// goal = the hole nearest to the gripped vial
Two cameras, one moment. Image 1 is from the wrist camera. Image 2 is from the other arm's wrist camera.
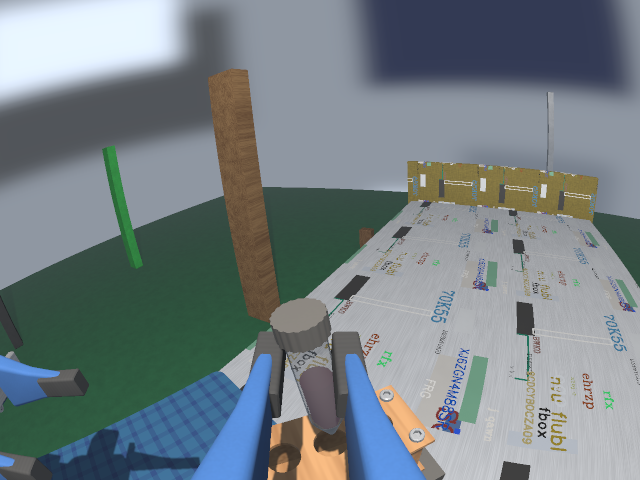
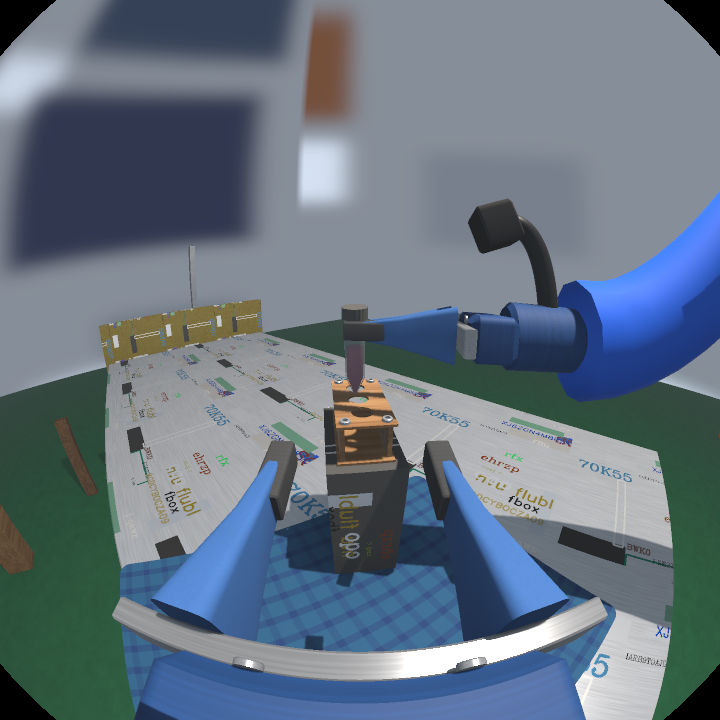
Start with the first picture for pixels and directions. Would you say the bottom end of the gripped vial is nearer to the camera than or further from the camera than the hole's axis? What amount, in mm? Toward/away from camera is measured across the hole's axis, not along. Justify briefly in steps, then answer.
The first picture: bottom at (331, 431), hole at (331, 442)
The second picture: bottom at (355, 392), hole at (358, 398)
Let g be the gap along the axis, d the offset away from the first picture's camera, and s the offset to the right in the first picture
s ≈ 0.7 mm
In the first picture it looks 4.5 mm out along the axis: 0.53 g + 0.85 d = 4.5
In the second picture it looks 4.7 mm out along the axis: 0.91 g + 0.07 d + 0.42 s = 4.7
Solving: g = 4.7 mm, d = 2.4 mm
Answer: Further, 2.4 mm
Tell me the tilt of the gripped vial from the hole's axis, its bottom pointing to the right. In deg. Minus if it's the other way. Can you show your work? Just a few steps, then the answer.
Bottom at (331, 431)
50 mm back along its center line: (305, 339)
If it were straight, that would be at (322, 335)
The difference has a component of 17.8 px to the left
At about 3.43 px/mm, that's 17.8 / 3.43 = 5.2 mm
Its top leans asin(5.2 / 50) = 6° that way, so its bottom points to the right
Answer: 6
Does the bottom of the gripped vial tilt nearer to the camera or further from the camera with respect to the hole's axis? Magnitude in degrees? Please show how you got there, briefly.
Bottom at (331, 431)
50 mm back along its center line: (305, 339)
If it were straight, that would be at (322, 335)
The difference has a component of 1.4 px nearer to the camera
At about 2.11 px/mm, that's 1.4 / 2.11 = 0.7 mm
Its top leans asin(0.7 / 50) = 1° that way, so its bottom points further from the camera
Answer: Further, 1°
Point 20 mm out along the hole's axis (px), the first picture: (328, 413)
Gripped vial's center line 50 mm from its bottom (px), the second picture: (354, 321)
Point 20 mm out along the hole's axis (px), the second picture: (358, 371)
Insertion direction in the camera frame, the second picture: [0.00, 0.95, 0.30]
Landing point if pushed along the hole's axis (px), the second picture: (355, 398)
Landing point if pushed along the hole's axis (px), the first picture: (332, 437)
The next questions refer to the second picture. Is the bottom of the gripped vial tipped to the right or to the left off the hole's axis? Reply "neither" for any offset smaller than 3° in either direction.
neither
